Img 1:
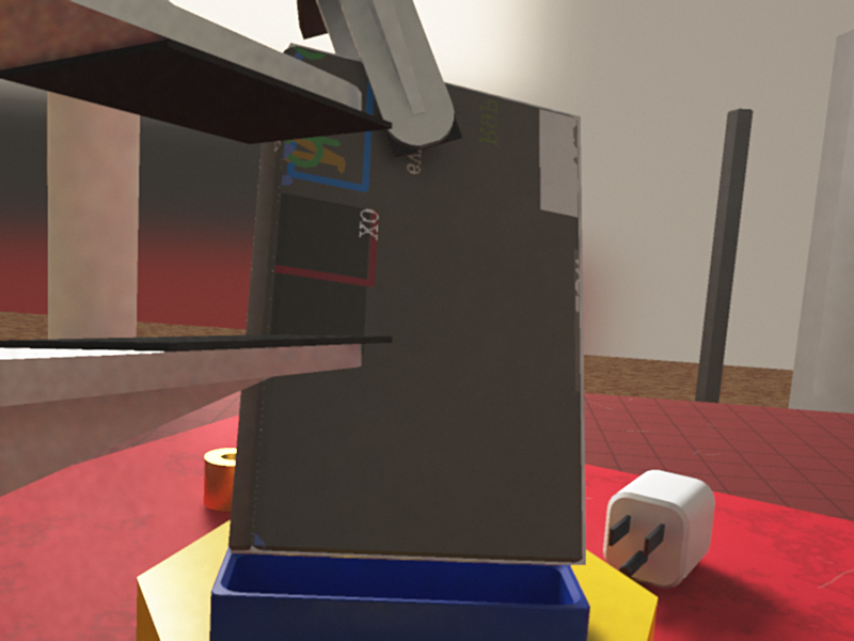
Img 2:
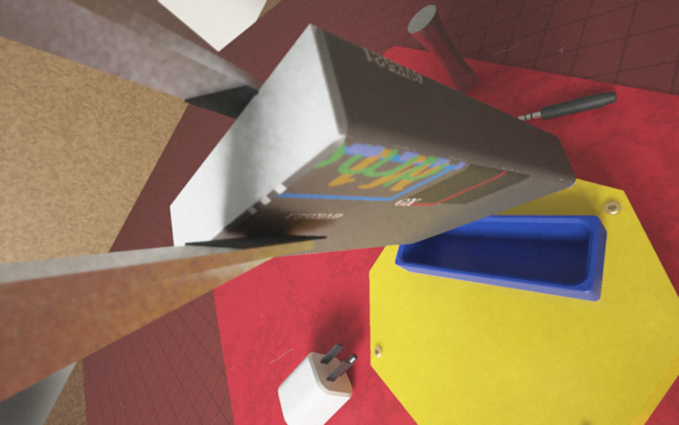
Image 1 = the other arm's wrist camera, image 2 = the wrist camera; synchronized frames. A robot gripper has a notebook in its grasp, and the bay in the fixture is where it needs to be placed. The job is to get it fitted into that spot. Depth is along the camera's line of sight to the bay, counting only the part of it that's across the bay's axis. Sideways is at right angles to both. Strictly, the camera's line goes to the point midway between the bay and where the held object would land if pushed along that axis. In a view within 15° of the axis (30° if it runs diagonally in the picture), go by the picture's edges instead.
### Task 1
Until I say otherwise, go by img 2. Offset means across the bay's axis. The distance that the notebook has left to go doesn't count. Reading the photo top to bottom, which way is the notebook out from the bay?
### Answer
Toward the top
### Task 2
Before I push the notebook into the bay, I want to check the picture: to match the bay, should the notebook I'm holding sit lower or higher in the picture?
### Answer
lower
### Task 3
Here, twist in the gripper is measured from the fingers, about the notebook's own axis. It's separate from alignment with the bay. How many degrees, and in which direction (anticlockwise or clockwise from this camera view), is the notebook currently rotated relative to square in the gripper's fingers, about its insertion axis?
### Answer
20°, anticlockwise
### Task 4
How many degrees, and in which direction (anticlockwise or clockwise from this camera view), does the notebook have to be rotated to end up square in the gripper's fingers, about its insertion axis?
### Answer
20°, clockwise
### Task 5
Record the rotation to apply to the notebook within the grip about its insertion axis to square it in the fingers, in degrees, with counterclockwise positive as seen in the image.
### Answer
-20°
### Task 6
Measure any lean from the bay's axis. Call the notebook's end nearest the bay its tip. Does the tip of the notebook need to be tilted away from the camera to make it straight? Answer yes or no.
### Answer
no
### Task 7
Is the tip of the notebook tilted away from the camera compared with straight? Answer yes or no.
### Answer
yes
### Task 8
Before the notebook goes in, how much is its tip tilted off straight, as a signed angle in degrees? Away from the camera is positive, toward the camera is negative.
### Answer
+15°
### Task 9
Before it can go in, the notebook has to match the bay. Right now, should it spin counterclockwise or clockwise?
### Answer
clockwise
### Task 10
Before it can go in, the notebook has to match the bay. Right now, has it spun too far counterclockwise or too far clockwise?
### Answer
counterclockwise
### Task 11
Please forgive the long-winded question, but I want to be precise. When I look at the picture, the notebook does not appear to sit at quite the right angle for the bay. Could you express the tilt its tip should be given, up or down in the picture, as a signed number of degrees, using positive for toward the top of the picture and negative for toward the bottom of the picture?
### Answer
-19°
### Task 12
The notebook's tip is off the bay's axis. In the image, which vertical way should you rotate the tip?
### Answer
Down
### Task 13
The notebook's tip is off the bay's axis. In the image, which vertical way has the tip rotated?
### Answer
Up
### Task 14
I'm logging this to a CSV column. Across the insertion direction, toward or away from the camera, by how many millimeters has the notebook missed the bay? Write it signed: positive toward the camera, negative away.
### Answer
-12
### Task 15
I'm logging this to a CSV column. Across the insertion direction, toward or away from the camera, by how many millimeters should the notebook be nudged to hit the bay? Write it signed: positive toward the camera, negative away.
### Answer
12
